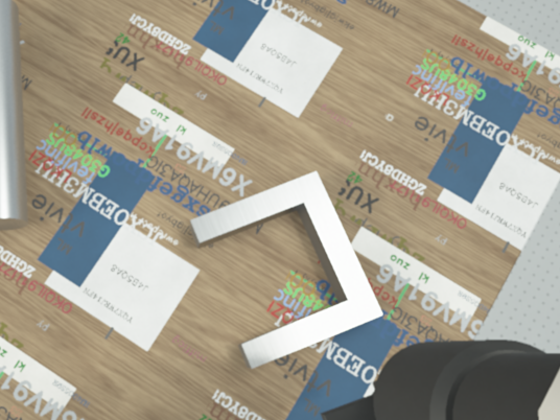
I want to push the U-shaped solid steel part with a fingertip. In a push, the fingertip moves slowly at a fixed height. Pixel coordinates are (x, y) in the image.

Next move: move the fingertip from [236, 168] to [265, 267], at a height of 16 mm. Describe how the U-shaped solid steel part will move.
It slides, and turns counterclockwise by about 15° (seen from above).
